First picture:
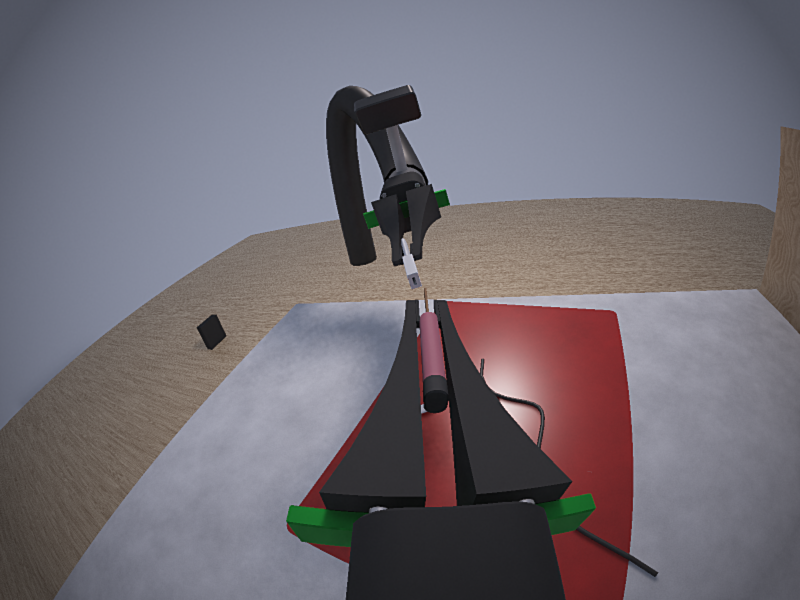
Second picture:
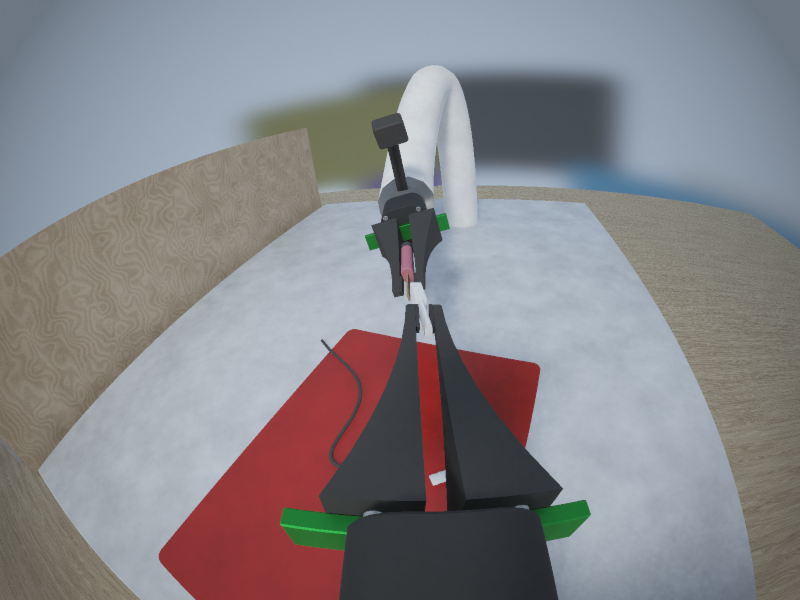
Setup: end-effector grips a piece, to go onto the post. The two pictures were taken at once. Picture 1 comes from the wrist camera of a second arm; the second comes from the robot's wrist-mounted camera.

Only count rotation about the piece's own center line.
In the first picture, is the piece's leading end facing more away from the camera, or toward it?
Toward
